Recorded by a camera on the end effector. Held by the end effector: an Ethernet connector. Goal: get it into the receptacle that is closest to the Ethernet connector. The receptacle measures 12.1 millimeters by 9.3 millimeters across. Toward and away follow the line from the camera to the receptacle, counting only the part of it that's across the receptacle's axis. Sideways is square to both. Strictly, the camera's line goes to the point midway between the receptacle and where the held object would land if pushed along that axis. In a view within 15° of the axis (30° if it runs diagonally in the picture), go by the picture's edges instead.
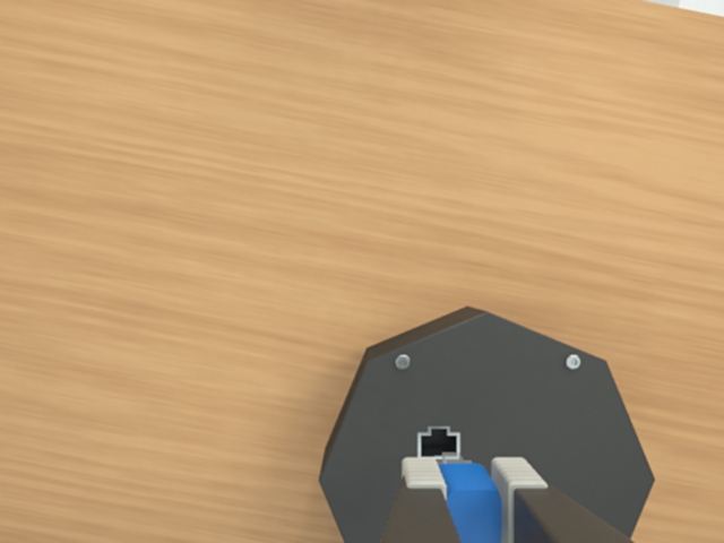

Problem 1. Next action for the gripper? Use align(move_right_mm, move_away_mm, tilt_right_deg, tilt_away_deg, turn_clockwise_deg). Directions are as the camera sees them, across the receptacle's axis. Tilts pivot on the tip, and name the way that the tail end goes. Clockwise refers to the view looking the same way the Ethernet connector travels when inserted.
align(0.1, 0.1, 0, 0, 0)
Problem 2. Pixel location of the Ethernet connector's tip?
(450,471)
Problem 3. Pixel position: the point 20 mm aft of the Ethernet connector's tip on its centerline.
(463,497)
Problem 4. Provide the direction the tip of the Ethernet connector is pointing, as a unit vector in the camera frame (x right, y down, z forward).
[-0.02, -0.01, 1.00]
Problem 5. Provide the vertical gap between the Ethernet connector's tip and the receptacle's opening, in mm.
25.9
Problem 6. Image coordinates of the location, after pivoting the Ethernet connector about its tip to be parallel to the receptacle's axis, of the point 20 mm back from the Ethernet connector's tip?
(462,497)
